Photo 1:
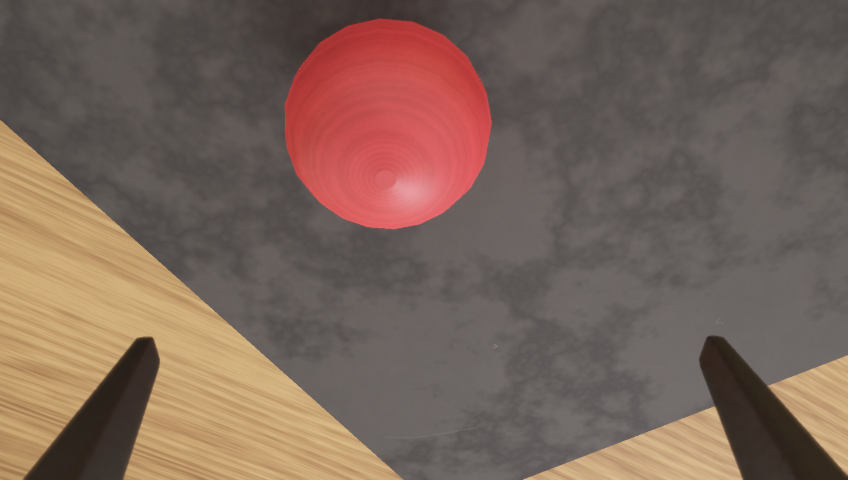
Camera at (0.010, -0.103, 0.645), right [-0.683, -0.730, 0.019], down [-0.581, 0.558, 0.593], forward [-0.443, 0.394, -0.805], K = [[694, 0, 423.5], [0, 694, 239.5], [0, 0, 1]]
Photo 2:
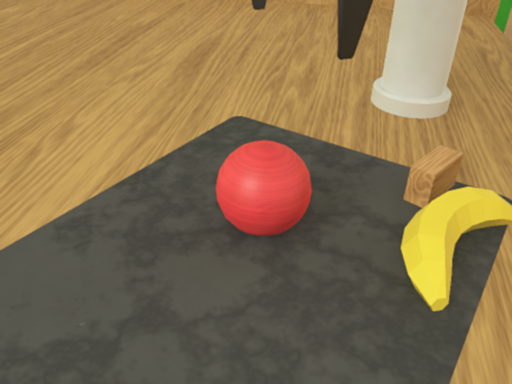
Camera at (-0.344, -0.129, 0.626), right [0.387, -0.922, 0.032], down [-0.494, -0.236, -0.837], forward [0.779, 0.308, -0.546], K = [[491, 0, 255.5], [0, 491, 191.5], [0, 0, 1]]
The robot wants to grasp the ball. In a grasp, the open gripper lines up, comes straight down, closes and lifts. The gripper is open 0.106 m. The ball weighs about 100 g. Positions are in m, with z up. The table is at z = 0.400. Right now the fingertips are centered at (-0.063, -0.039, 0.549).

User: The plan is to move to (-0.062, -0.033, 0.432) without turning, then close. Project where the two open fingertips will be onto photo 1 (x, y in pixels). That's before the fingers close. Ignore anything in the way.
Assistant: (246, 103) and (565, 105)

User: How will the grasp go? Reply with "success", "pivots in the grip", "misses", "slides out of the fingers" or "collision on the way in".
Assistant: success

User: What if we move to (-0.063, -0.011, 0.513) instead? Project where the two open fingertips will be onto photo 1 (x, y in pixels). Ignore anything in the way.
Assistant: (132, 304) and (555, 304)
